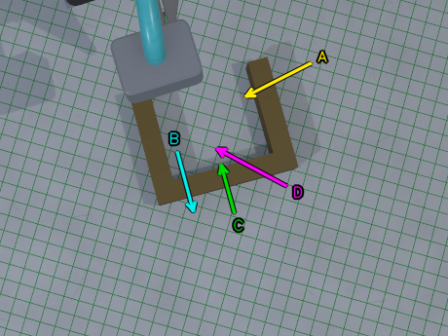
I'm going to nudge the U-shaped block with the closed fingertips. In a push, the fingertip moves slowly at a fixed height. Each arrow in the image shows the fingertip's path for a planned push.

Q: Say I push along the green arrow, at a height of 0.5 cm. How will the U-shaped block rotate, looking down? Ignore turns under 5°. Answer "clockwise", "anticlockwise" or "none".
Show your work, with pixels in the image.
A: The push goes from (234, 212) to (221, 165).
In the image, it goes mostly up.
The center of mass is at (216, 146).
The push's line passes through the center of mass.
Pushing up, through the center of mass, slides it with almost no turn.
Answer: none
